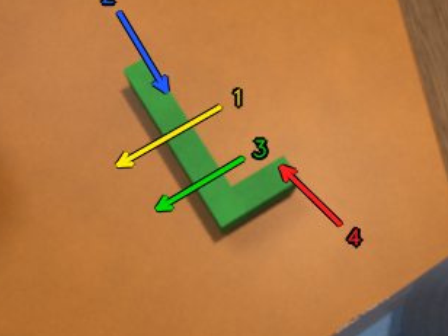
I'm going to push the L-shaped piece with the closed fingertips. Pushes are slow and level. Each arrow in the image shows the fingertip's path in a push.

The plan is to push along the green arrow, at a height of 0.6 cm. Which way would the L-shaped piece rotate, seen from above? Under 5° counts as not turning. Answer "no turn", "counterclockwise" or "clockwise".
clockwise
